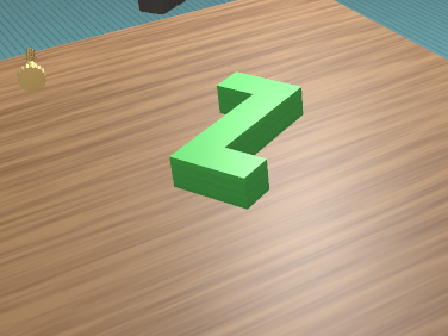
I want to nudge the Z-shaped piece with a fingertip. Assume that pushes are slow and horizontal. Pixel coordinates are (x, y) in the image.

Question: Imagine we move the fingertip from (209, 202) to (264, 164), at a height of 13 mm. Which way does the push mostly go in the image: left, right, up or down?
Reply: right

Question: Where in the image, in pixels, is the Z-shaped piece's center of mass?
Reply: (241, 134)

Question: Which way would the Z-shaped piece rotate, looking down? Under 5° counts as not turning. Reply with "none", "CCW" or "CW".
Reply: CCW
